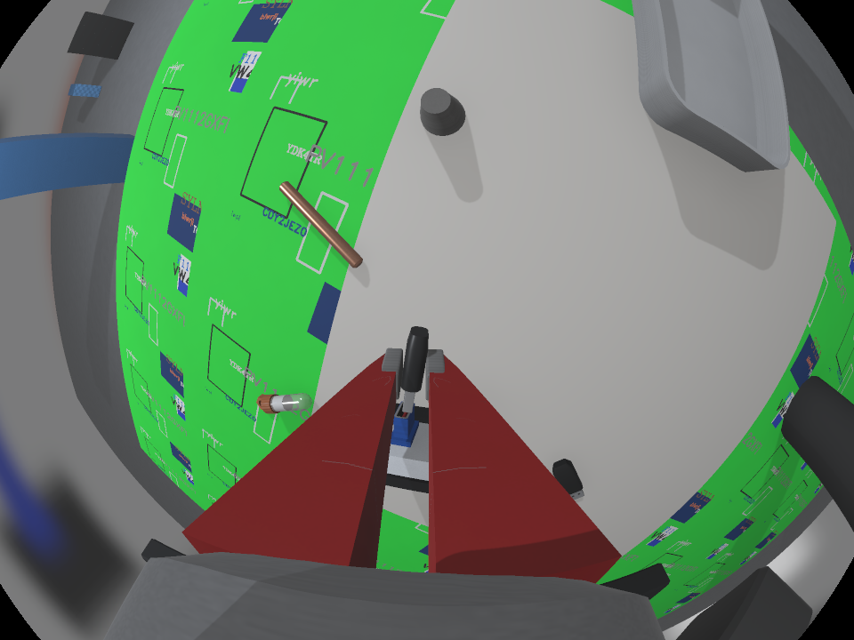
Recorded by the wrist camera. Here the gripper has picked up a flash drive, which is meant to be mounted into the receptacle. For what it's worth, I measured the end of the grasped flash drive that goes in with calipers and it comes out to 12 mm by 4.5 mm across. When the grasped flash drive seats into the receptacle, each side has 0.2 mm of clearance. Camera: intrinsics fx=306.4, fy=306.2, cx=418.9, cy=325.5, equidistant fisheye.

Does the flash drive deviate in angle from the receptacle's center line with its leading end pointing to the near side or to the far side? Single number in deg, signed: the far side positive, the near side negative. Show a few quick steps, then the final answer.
If it were straight, the flash drive would be seen about 56° from end-on
It's seen about 54° from end-on
Its tail end leans 56 - 54 = 2° to the near side, so its leading end points to the far side
Answer: 2
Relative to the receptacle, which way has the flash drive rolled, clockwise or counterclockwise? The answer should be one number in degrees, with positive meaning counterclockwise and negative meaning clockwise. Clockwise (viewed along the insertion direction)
12
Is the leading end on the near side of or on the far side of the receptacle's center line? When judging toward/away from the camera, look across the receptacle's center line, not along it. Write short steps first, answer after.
Leading end at (407, 405), receptacle at (404, 409)
Gap along the axis ≈ 8.0 mm
Pushed straight in, it lands at (407, 418)
Its miss has a component of 8.5 px to the near side
Scale that way ≈ 1.15 px/mm
Offset = 8.5 / 1.15 = 7.4 mm
Answer: Near side
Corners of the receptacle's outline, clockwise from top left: (402, 402), (411, 404), (405, 417), (396, 416)
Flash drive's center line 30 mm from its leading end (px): (416, 349)
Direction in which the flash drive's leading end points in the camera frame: [-0.15, 0.92, 0.35]
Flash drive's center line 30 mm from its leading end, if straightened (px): (407, 348)
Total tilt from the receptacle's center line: 8°
